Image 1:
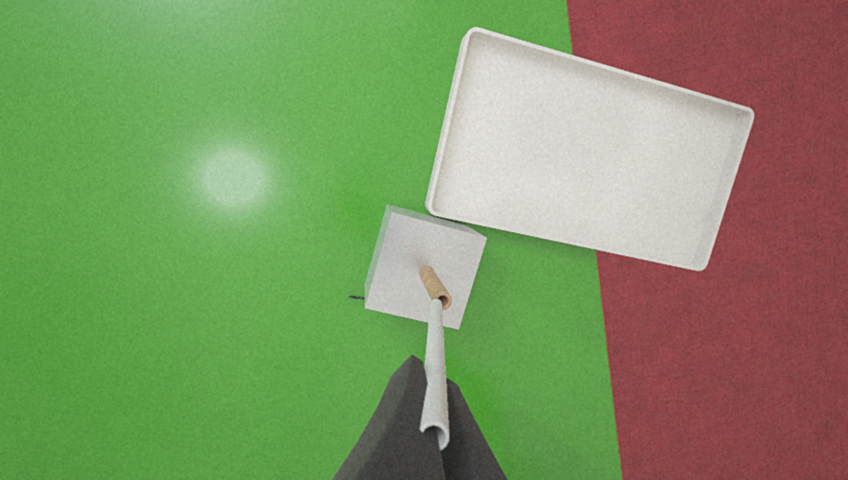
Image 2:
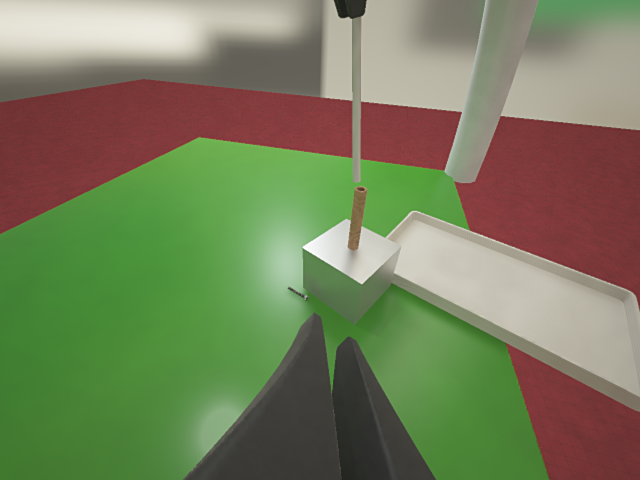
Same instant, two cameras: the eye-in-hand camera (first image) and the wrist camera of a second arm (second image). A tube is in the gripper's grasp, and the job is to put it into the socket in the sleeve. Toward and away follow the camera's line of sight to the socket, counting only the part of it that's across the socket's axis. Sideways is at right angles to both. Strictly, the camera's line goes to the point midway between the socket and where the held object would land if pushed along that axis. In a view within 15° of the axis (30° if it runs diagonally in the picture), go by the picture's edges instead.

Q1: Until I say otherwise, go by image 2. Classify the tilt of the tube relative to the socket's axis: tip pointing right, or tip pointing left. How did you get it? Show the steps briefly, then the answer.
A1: Tip at (356, 181)
50 mm back along its center line: (356, 112)
If it were straight, that would be at (364, 114)
The difference has a component of 8.8 px left
At about 1.42 px/mm, that's 8.8 / 1.42 = 6.2 mm
Its back end leans asin(6.2 / 50) = 7° that way, so its tip points right
So: Right

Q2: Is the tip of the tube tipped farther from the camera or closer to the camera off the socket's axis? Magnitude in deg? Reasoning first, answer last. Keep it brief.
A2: If it were straight, the tube would be seen about 65° from end-on
It's seen about 76° from end-on
Its back end leans 76 - 65 = 11° farther from the camera, so its tip points closer to the camera
So: 11° closer

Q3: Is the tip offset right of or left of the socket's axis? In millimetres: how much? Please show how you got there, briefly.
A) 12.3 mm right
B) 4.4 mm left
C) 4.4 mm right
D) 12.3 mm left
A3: Tip at (356, 181), socket at (361, 188)
Gap along the axis ≈ 5.4 mm
Pushed straight in, it lands at (355, 187)
Its miss has a component of 5.4 px left
Scale that way ≈ 1.23 px/mm
Offset = 5.4 / 1.23 = 4.4 mm
So: B

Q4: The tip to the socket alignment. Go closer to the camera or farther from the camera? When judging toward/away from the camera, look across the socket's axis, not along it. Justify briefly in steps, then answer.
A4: Image 2: tip at (356, 181), socket at (361, 188)
Image 1: tip at (436, 304), socket at (442, 301)
Let g be the gap along the axis, d the offset away from image 2's camera, and s the offset to the right in image 2
s ≈ -4.4 mm
In image 2 it looks 5.5 mm out along the axis: 0.89 g + 0.45 d = 5.5
In image 1 it looks -0.3 mm out along the axis: 0.36 g - 0.91 d + 0.21 s = -0.3
Solving: g = 5.4 mm, d = 1.5 mm
So: Closer
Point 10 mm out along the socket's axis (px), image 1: (446, 307)
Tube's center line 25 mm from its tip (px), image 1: (435, 314)
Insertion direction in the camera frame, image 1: [-0.14, -0.16, 0.98]
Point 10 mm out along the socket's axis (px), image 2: (362, 177)
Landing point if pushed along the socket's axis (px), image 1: (434, 301)

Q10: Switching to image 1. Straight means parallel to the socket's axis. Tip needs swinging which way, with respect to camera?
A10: Toward the camera.
